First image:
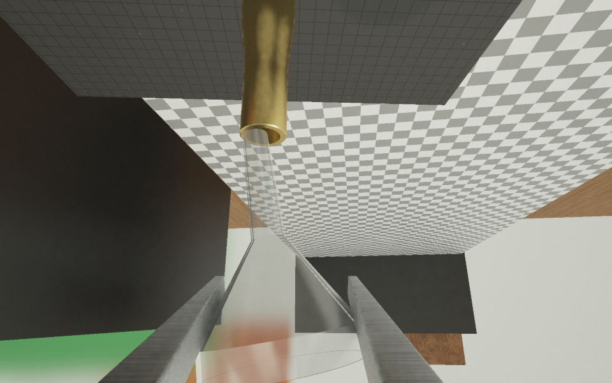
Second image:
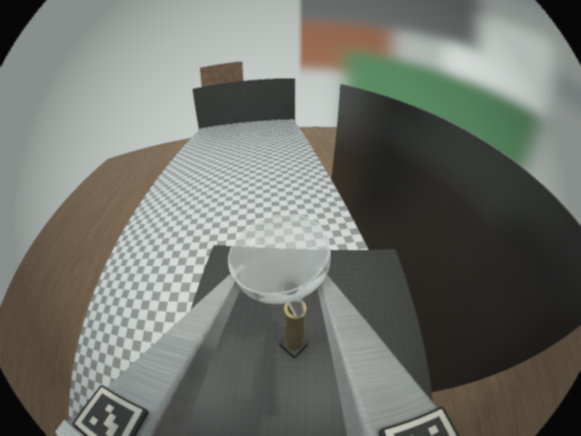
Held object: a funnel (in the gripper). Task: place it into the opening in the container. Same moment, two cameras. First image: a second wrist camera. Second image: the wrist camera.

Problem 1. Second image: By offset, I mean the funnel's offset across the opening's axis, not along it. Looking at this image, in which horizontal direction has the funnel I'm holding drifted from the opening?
To the right.
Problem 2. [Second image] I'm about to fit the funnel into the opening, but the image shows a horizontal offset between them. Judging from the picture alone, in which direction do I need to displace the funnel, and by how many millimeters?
Left, 3.2 mm.
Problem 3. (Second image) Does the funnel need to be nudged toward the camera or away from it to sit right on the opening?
Away from it
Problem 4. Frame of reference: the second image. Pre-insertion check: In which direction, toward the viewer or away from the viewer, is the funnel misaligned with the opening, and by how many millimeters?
Toward the viewer, 4.2 mm
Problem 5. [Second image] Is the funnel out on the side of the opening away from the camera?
No
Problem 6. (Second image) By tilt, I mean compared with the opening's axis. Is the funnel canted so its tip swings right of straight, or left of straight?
Right
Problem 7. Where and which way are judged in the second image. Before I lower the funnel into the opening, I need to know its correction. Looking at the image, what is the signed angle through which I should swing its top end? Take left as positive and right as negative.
-9°
